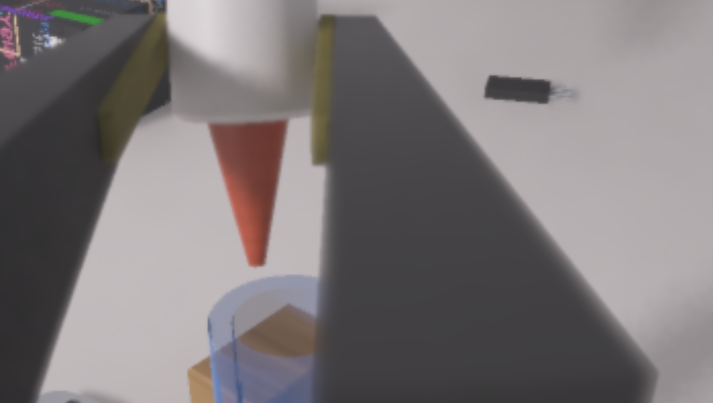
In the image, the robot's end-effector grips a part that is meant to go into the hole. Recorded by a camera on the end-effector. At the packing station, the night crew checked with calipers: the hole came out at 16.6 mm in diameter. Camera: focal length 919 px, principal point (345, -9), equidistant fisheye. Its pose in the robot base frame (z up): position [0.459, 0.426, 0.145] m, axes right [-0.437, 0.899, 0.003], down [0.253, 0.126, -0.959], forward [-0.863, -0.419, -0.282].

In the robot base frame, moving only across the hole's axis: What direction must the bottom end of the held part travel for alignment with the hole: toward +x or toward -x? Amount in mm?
-x, 3.3 mm
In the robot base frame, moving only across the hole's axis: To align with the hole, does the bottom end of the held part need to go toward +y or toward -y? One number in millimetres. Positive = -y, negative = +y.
-3.0
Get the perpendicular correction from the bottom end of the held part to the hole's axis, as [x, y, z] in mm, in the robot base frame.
[-3.3, 3.0, 0.0]
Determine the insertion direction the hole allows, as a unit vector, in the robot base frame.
[0.00, 0.00, -1.00]
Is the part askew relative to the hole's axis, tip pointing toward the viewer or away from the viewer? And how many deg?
toward, 19 degrees
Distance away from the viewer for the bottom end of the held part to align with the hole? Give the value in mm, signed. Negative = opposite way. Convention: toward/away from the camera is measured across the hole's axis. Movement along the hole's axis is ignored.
1.2
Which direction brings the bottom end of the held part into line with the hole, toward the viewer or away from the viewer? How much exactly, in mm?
away, 1.2 mm
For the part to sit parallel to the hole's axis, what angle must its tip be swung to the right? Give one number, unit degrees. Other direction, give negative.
-1
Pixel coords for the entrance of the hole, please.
(290, 320)
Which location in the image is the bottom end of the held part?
(257, 265)
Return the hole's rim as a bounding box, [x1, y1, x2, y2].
[231, 287, 349, 356]
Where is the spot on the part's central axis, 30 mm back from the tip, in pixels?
(243, 41)
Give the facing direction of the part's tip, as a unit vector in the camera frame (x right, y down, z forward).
[0.05, 1.00, -0.04]
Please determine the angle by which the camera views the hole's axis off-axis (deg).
53 degrees
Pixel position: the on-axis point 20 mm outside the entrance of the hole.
(286, 198)
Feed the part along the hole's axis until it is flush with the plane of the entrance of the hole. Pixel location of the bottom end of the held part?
(260, 326)
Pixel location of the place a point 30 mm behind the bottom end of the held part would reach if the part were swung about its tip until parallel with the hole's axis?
(248, 55)
